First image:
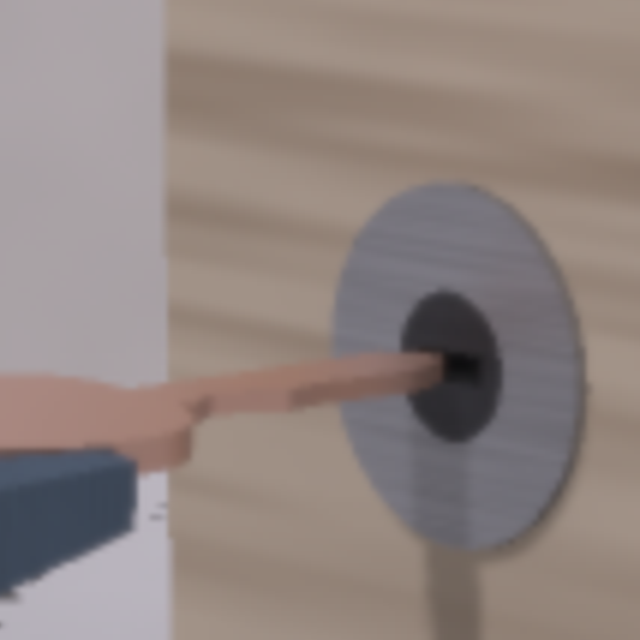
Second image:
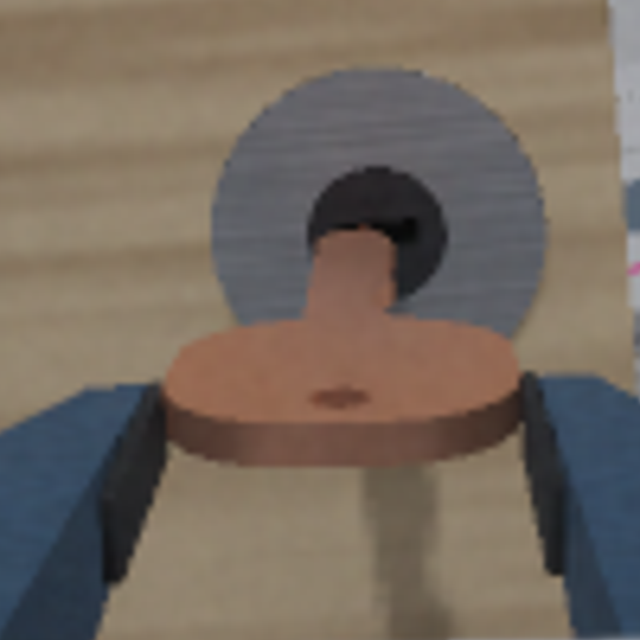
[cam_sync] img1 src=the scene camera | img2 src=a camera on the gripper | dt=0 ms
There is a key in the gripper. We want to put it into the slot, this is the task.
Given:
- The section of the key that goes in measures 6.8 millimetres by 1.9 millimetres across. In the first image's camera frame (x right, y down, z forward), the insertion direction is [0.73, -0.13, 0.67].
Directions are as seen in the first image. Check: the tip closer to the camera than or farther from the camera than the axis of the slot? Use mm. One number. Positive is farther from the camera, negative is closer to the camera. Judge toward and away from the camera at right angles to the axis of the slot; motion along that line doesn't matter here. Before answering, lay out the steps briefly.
The first image: tip at x=434, y=366, slot at x=450, y=366
The second image: tip at x=357, y=238, slot at x=377, y=235
Let g be the gap along the axis, d the offset away from the first image's camera, and s the offset downward in the first image
s ≈ -0.3 mm
In the first image it looks 1.3 mm out along the axis: 0.75 g + 0.66 d = 1.3
In the second image it looks -1.7 mm across the axis (right is positive): -0.85 d + 0.53 s = -1.7
Solving: g = 0.1 mm, d = 1.8 mm
Answer: 1.8
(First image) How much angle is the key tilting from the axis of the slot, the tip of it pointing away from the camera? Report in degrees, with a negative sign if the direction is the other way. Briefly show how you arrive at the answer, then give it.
Tip at x=434, y=366
30 mm back along its center line: x=164, y=407
If it were straight, that would be at x=152, y=409
The difference has a component of 11.6 px closer to the camera
At about 7.69 px/mm, that's 11.6 / 7.69 = 1.5 mm
Its rear end leans asin(1.5 / 30) = 3° that way, so its tip points farther from the camera
Answer: 3
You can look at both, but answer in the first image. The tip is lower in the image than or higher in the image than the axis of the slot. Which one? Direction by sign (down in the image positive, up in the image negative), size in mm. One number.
-0.3
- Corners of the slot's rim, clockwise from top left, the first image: x=420, y=345, x=481, y=357, x=481, y=388, x=420, y=376
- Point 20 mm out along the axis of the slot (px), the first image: x=266, y=395
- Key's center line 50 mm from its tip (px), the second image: x=341, y=414
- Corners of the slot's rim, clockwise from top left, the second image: x=334, y=224, x=417, y=217, x=419, y=245, x=337, y=252
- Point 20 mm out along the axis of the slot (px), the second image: x=362, y=294
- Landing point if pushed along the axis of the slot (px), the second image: x=357, y=238
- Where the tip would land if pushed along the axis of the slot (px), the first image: x=436, y=365
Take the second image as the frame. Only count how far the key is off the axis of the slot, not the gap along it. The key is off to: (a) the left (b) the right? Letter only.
a
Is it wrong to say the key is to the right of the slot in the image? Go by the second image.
Yes
